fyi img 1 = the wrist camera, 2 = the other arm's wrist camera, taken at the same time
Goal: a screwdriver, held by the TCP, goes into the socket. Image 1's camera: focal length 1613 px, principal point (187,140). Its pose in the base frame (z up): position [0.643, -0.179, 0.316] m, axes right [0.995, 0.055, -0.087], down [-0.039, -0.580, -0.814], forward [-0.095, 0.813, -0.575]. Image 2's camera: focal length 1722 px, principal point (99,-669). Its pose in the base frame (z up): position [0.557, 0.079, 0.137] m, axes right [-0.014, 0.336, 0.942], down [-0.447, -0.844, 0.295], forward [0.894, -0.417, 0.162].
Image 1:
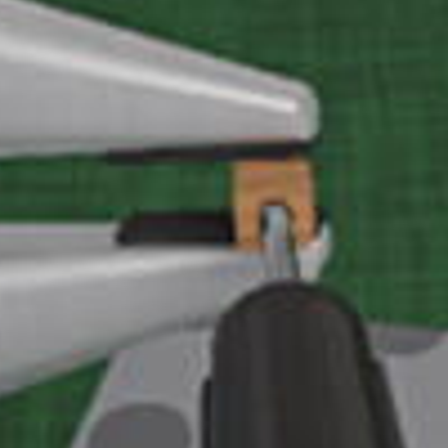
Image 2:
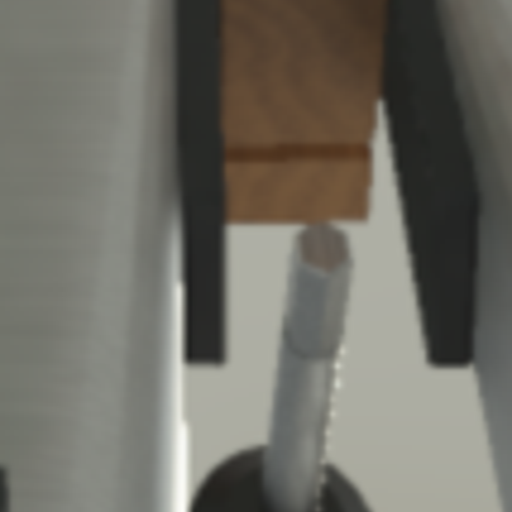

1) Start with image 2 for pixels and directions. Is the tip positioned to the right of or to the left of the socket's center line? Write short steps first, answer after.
Tip at (323,246), socket at (285,150)
Gap along the axis ≈ 10.5 mm
Pushed straight in, it lands at (329,149)
Its miss has a component of 43.6 px to the right
Scale that way ≈ 15.41 px/mm
Offset = 43.6 / 15.41 = 2.8 mm
So: Right

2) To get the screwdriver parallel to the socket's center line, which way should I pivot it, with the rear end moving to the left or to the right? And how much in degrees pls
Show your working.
Tip at (323,246)
30 mm back along its center line: (292,476)
If it were straight, that would be at (308,480)
The difference has a component of 16.3 px to the left
At about 13.12 px/mm, that's 16.3 / 13.12 = 1.2 mm
Its rear end leans asin(1.2 / 30) = 2° that way, so its tip points to the right
So: 2 deg right

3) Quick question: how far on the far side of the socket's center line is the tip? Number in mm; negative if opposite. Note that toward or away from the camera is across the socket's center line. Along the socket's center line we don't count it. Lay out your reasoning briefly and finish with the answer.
Image 2: tip at (323,246), socket at (285,150)
Image 1: tip at (275,220), socket at (274,217)
Let g be the gap along the axis, d the offset away from image 2's camera, and s the offset to the right in image 2
s ≈ 2.8 mm
In image 2 it looks 5.7 mm out along the axis: 0.57 g - 0.82 d + 0.02 s = 5.7
In image 1 it looks 0.1 mm across the axis (right is positive): 0.99 d - 0.14 s = 0.1
Solving: g = 10.6 mm, d = 0.5 mm
So: 0.5

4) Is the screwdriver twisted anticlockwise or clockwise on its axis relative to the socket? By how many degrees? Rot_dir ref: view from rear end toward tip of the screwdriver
4 deg clockwise
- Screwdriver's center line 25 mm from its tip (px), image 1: (283,294)
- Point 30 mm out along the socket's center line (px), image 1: (280,293)
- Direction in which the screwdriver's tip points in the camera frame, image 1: [0.02, -0.28, 0.96]
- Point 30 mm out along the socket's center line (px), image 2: (274,406)
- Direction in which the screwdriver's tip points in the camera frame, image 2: [0.01, -0.86, -0.50]
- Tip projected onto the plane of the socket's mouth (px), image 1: (273,197)
